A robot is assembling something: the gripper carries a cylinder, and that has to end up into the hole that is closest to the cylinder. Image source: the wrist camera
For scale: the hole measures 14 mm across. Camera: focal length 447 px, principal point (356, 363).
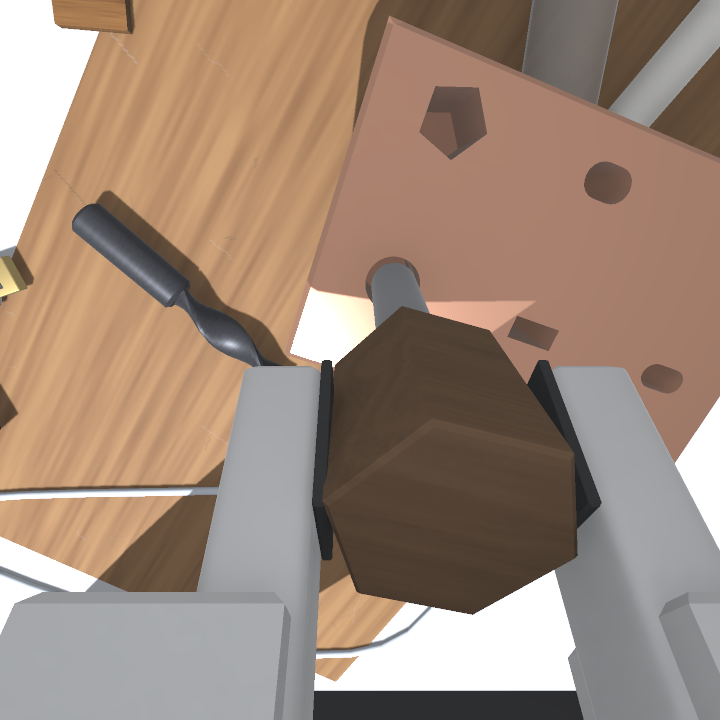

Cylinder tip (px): (393, 284)
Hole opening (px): (392, 284)
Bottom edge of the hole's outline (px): (391, 311)
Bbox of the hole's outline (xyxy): [365, 256, 420, 311]
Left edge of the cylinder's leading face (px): (371, 284)
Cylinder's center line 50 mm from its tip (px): (418, 384)
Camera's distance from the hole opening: 11.7 cm
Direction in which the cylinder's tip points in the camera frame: [0.00, -0.45, 0.89]
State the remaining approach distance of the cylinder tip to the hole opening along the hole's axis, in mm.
Can't tell exactly from nearly end-on: about 0 to 5 mm. A side view would settle it.
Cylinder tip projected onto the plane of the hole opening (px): (392, 282)
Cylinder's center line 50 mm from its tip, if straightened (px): (426, 344)
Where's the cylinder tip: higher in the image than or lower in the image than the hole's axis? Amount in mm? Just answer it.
Higher, 0.5 mm
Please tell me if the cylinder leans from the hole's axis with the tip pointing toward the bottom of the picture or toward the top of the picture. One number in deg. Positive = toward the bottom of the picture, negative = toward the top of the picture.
-7.2
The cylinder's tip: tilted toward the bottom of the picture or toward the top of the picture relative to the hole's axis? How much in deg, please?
Up, 7.2 degrees
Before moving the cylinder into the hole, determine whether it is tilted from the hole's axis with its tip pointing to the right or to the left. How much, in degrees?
Right, 0.9 degrees
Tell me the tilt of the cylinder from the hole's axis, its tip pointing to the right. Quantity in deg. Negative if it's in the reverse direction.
0.9
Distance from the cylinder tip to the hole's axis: 0.5 mm
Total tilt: 7.3 degrees
